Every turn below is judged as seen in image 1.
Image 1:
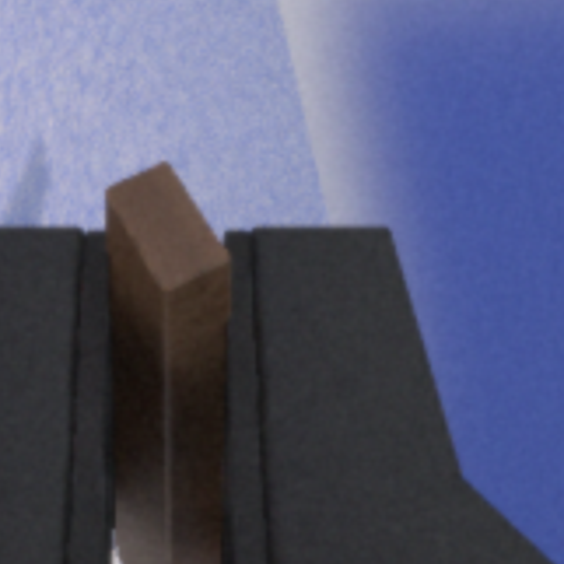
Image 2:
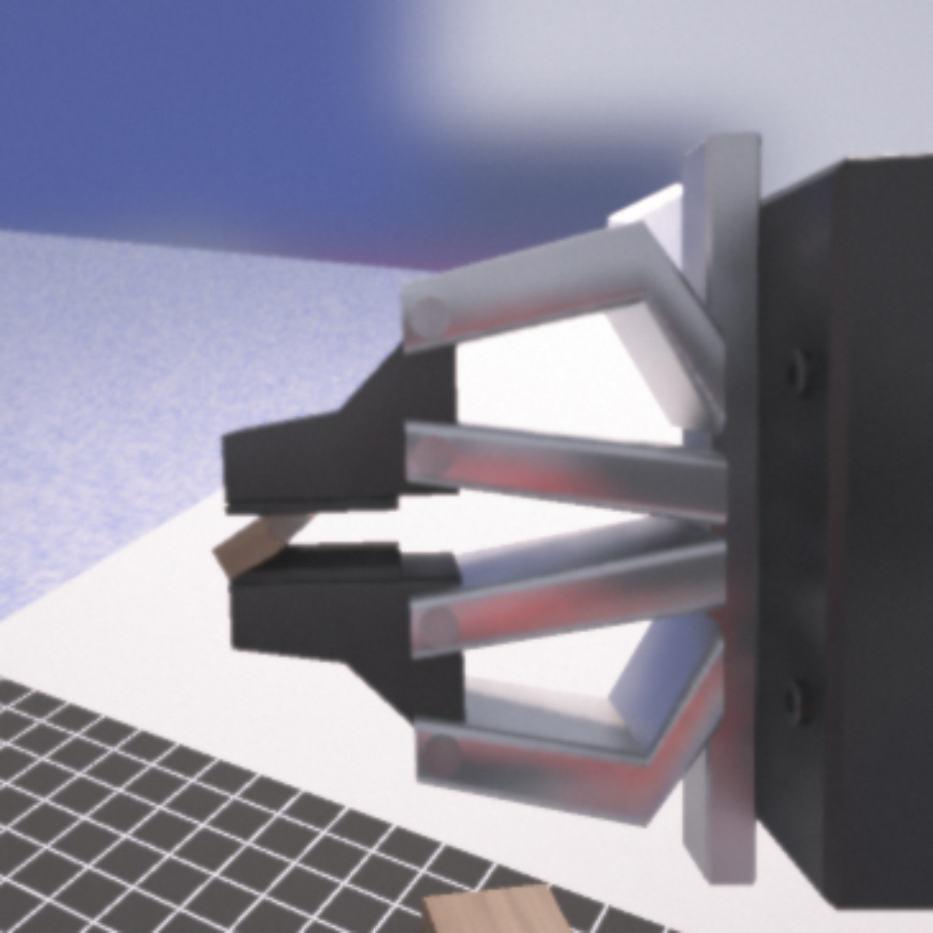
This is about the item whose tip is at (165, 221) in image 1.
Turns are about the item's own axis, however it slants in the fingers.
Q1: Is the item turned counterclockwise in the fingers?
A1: yes

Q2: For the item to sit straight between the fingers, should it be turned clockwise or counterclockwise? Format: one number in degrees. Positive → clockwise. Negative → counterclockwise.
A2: 28
